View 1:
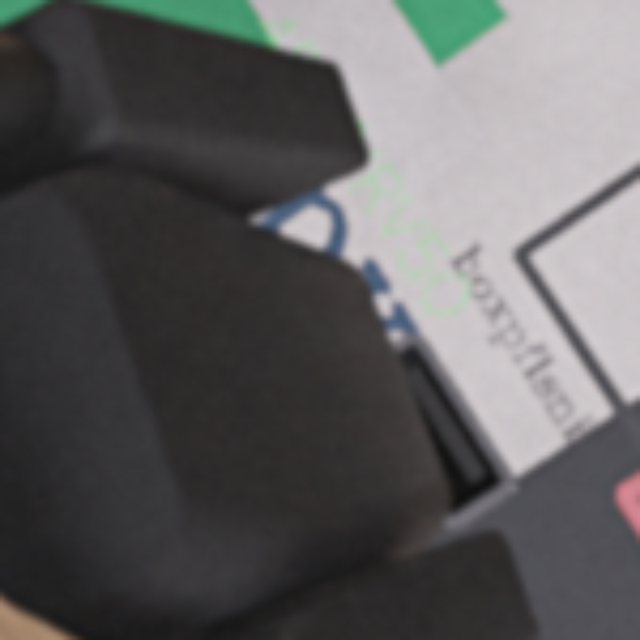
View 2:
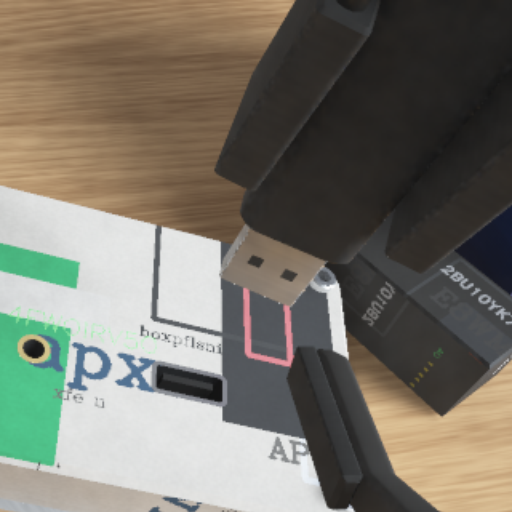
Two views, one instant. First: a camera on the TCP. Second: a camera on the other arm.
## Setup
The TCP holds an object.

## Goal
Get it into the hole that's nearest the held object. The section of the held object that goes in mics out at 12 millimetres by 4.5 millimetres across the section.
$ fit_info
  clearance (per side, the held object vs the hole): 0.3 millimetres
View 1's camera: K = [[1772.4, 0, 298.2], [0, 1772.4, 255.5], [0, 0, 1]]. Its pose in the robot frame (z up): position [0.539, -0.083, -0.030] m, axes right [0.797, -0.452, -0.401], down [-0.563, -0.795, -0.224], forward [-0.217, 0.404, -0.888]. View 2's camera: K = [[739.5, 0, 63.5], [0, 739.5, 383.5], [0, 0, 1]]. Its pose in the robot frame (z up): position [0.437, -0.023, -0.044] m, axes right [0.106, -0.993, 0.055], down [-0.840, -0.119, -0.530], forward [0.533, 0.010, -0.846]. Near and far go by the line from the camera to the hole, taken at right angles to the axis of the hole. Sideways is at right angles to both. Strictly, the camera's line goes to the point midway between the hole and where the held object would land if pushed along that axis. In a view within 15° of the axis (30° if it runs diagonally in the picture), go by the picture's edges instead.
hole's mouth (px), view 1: (432, 429)
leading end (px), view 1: (381, 416)
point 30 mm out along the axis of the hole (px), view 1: (308, 436)
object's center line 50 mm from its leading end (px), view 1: (60, 402)
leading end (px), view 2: (256, 283)
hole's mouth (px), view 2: (189, 383)
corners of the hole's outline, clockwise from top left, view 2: (156, 364), (222, 379), (222, 403), (155, 388)
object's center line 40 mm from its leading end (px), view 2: (423, 47)
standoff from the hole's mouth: 25.5 mm
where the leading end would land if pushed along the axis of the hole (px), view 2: (193, 369)
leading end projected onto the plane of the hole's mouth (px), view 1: (474, 414)

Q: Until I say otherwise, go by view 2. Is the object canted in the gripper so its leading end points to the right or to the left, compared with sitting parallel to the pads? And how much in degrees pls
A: right, 2 degrees

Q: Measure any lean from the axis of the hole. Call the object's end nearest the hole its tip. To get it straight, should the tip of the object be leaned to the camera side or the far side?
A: Lean it 3° to the far side.

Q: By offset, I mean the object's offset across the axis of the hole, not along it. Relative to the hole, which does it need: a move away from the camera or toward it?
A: toward

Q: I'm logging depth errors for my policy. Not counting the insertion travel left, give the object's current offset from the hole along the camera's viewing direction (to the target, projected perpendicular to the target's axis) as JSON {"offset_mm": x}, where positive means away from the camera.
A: {"offset_mm": 3.3}

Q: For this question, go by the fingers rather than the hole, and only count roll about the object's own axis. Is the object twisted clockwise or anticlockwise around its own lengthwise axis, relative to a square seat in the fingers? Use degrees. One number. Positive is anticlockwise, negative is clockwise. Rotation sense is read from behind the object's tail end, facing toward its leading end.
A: 2

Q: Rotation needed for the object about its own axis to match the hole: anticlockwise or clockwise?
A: anticlockwise
